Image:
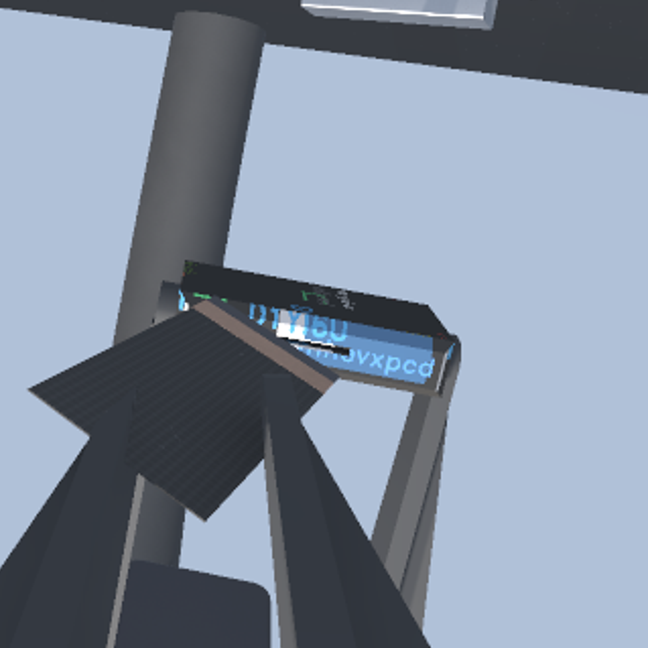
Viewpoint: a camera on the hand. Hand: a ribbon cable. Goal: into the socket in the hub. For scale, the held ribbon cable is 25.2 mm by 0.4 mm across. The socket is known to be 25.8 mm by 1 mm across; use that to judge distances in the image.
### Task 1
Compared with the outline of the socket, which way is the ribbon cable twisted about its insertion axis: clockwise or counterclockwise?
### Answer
It's twisted clockwise.
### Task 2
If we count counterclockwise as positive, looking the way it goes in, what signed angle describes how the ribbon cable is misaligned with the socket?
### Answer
-16°
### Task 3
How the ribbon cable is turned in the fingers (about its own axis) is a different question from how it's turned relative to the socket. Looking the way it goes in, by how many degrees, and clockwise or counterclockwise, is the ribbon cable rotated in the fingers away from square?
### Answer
It's rotated 29° clockwise away from square.
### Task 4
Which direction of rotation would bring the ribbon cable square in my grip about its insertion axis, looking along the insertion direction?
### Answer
Counterclockwise
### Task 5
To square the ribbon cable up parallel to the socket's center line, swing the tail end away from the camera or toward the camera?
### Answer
away
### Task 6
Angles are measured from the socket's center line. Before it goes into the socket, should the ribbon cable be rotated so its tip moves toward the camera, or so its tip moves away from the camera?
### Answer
It should be rotated so its tip moves toward the camera.
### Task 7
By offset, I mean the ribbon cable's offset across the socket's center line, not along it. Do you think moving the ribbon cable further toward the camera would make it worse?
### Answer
Yes
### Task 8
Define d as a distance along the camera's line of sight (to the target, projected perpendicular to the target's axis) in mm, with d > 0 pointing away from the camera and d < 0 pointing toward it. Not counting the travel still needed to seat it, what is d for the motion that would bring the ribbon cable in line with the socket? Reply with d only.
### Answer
3
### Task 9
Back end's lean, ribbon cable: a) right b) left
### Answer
b
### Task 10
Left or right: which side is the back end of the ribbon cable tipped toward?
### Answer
Left
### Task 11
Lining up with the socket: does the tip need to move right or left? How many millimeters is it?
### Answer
0 mm
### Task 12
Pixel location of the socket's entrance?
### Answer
(278, 339)
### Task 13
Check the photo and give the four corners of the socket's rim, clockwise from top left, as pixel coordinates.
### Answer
(209, 323), (349, 349), (348, 354), (208, 328)
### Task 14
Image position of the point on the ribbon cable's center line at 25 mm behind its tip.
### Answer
(221, 374)
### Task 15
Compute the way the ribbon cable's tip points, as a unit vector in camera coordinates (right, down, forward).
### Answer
[0.41, -0.10, 0.91]
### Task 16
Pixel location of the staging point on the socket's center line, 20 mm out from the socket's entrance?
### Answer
(286, 382)
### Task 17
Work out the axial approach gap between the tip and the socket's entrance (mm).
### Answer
8 mm
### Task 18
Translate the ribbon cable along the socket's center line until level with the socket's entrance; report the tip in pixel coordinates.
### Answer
(273, 321)
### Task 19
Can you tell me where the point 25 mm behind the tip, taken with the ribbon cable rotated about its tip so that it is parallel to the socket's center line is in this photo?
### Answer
(285, 394)
